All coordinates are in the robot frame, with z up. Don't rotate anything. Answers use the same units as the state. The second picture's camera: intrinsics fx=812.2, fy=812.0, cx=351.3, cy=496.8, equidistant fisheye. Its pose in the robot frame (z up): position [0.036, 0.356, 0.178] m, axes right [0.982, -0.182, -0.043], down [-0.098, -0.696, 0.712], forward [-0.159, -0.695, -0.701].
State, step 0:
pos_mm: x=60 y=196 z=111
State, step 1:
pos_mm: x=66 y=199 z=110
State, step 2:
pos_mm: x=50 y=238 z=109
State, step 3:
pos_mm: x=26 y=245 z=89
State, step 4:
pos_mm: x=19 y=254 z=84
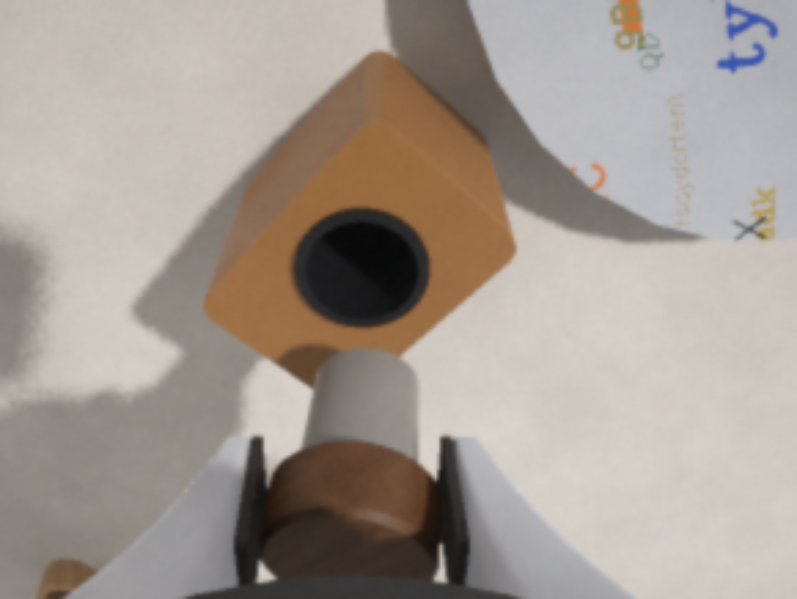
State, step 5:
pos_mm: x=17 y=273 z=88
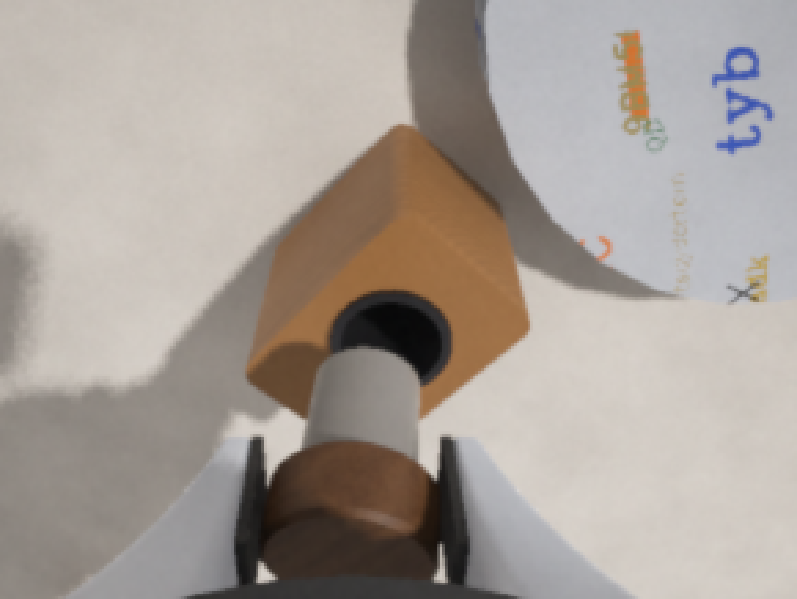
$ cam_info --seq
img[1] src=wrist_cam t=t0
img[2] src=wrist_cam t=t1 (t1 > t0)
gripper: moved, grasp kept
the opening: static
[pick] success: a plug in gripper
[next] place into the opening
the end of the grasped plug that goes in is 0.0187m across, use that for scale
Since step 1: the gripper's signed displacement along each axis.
x=-49 y=74 z=-22

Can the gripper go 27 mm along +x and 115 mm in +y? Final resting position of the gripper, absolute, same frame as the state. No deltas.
x=44 y=388 z=88
